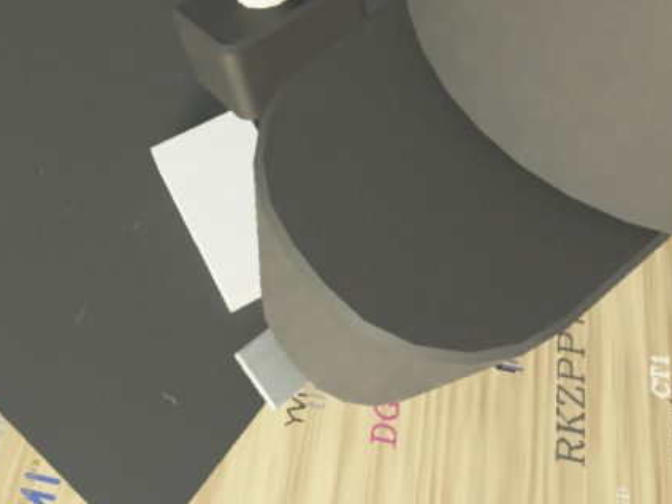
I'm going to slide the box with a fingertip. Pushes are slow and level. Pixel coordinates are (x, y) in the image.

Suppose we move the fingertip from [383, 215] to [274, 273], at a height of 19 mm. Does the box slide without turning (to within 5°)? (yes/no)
no

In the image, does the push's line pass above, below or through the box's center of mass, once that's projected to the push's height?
Below it

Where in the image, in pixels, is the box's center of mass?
[236, 206]

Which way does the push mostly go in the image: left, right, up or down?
left
